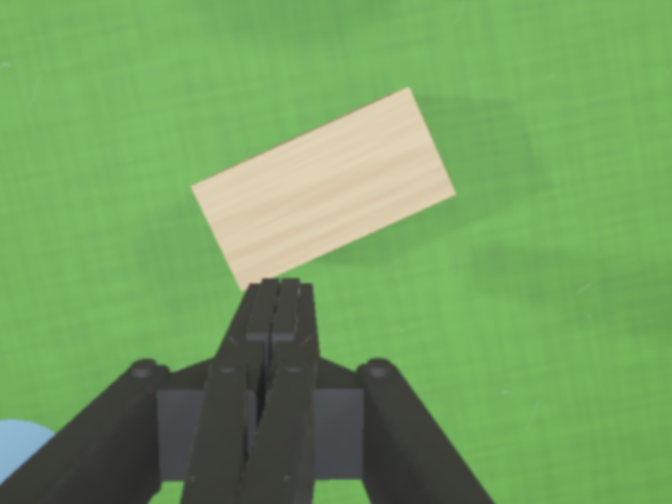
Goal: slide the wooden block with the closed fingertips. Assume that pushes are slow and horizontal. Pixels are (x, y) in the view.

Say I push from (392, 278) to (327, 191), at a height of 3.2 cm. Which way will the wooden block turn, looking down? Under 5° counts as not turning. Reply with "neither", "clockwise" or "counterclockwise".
neither

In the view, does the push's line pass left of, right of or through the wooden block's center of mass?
Through it

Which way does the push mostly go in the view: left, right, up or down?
up
